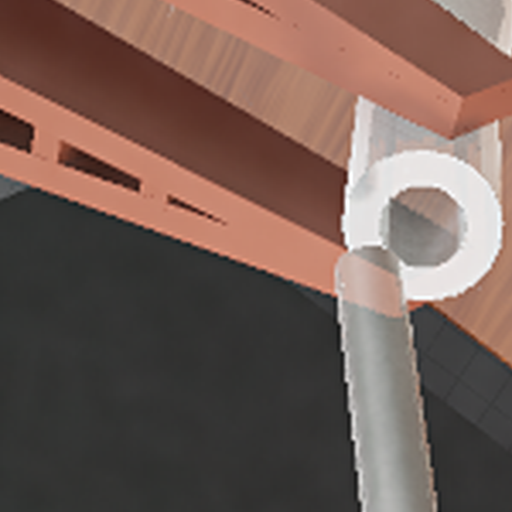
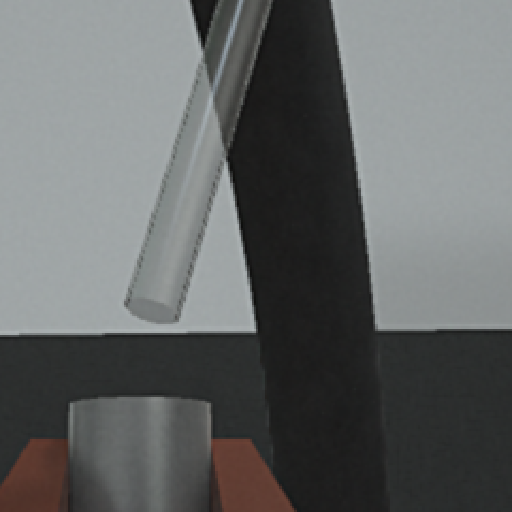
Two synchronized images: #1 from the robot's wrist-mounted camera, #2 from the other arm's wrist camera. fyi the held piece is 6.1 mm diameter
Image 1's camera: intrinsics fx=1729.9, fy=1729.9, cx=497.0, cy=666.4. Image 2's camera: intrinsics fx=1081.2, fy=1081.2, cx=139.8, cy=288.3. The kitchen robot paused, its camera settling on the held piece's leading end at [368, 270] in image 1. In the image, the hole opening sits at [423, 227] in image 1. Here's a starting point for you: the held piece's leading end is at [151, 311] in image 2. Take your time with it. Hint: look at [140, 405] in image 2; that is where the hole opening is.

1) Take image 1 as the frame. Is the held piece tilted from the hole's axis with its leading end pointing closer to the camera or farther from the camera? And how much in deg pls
closer, 18 degrees
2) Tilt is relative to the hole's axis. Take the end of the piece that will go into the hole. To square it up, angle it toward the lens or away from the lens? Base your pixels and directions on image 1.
Away from the lens
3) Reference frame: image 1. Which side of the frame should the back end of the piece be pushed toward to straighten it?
Left
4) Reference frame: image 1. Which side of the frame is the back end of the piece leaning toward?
Right
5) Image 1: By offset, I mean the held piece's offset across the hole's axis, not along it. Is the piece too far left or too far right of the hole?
left
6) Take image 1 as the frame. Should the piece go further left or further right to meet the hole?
right
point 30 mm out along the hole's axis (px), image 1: [416, 386]
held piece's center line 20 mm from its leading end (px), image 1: [390, 440]
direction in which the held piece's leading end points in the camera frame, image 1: [-0.13, -0.84, 0.53]
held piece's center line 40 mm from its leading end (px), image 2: [240, 18]
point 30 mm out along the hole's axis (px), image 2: [140, 141]
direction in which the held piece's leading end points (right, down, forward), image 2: [-0.27, 0.87, -0.41]
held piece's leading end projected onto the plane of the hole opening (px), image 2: [151, 400]
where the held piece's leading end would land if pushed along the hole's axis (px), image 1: [372, 225]
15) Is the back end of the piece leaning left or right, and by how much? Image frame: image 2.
Right, 16°
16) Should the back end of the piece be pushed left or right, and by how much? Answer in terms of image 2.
Left, 16°
